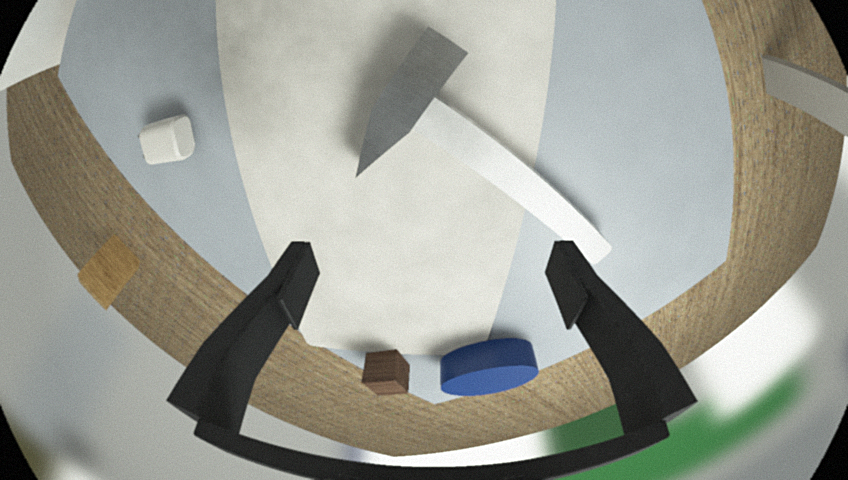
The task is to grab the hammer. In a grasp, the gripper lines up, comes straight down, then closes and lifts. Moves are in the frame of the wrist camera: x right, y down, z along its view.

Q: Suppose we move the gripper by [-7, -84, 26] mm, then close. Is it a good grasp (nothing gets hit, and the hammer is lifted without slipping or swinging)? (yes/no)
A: yes
